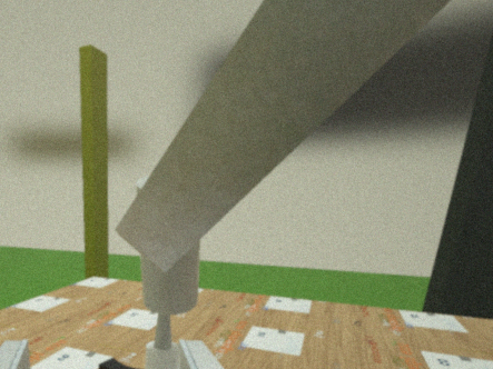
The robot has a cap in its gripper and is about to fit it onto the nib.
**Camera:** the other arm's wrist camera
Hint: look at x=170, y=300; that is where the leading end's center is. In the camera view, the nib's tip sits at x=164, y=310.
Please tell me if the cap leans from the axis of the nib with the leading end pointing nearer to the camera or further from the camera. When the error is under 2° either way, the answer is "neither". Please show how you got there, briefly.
If it were straight, the cap would be seen about 75° from end-on
It's seen about 58° from end-on
Its top leans 75 - 58 = 17° nearer to the camera, so its leading end points further from the camera
So: Further
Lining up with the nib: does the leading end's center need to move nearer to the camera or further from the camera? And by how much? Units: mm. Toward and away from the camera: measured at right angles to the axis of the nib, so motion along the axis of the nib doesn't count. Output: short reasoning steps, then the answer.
Leading end at x=170, y=300, nib at x=164, y=310
Gap along the axis ≈ 3.1 mm
Pushed straight on, it lands at x=169, y=311
Its miss has a component of 0.5 px nearer to the camera
Scale that way ≈ 1.01 px/mm
Offset = 0.5 / 1.01 = 0.5 mm
So: Further, 0.5 mm
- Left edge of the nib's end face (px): x=158, y=310
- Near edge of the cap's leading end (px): x=170, y=316
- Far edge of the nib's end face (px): x=164, y=308
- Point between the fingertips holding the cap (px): x=159, y=228
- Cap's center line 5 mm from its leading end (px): x=170, y=285
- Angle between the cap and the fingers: 39°
